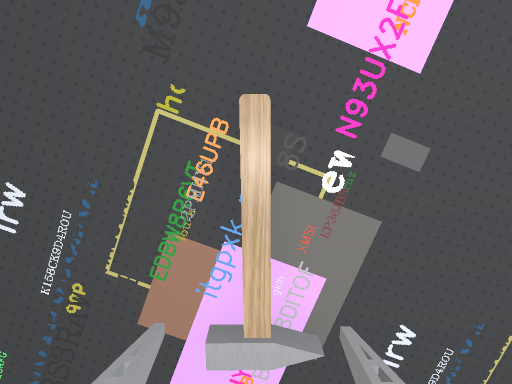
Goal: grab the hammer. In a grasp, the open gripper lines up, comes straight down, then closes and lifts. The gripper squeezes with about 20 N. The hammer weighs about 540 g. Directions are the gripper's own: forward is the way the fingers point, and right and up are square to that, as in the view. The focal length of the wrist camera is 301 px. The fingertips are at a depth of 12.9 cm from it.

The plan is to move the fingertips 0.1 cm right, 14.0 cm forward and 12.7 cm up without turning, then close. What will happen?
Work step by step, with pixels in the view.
Open fingertips: (212, 80) and (304, 82)
Their height above the table: 0.8 cm
Way in: clear.
Between the pads: nothing. They close 0.9 cm to the side of it.
Answer: The fingers miss it, and close on air.
